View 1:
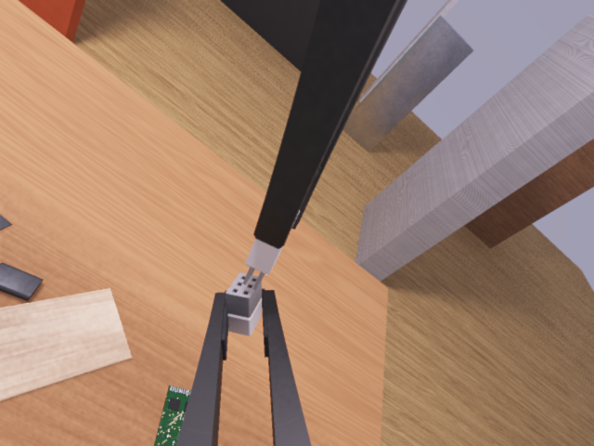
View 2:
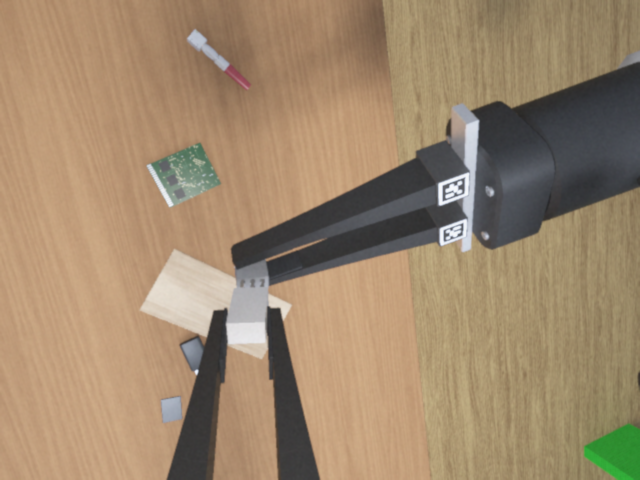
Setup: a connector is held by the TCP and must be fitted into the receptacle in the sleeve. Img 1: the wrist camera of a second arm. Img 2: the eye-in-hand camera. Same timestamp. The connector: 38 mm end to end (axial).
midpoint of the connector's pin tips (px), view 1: (252, 281)
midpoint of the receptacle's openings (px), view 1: (244, 284)
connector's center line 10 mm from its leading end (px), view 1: (260, 263)
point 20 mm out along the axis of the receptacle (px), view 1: (243, 247)
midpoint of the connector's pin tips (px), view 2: (253, 284)
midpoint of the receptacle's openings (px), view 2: (252, 284)
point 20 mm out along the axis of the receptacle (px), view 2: (256, 317)
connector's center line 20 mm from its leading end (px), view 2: (249, 308)
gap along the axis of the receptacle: 3.1 mm
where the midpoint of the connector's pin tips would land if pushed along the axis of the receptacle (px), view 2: (252, 279)
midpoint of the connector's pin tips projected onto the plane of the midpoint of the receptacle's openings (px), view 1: (252, 286)

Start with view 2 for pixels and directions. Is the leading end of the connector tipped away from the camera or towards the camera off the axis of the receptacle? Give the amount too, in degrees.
20° away

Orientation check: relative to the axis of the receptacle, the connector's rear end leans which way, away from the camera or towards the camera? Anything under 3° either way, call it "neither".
towards

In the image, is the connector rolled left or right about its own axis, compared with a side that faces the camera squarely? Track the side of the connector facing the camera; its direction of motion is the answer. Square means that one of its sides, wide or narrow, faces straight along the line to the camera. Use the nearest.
left

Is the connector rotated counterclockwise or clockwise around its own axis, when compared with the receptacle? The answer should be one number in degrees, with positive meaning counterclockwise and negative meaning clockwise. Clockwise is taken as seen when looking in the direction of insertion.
3

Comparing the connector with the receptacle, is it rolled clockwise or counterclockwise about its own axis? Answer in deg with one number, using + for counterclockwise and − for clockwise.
3

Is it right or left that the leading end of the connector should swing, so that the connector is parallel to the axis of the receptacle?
left

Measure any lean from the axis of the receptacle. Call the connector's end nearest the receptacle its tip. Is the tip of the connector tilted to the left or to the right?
The tip is tilted to the right.

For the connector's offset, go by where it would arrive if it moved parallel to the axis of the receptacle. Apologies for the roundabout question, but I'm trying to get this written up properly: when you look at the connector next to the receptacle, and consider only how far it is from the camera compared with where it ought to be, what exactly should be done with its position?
Move it farther from the camera

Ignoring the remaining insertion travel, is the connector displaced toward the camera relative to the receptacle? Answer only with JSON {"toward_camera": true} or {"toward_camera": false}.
{"toward_camera": true}
